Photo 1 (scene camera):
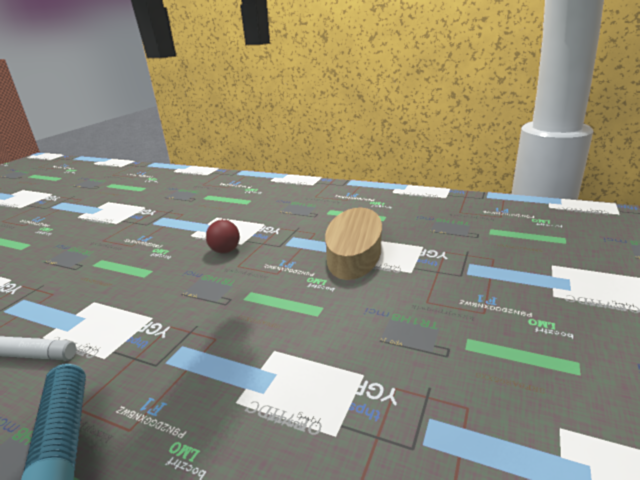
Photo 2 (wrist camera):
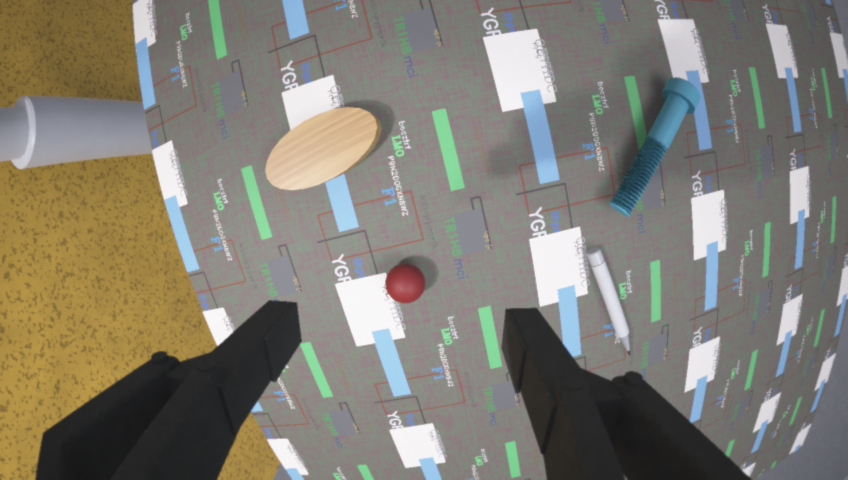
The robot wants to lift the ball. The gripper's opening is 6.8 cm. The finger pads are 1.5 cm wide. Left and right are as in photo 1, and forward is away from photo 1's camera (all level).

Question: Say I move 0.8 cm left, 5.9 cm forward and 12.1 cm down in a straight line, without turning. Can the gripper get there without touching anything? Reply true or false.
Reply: true
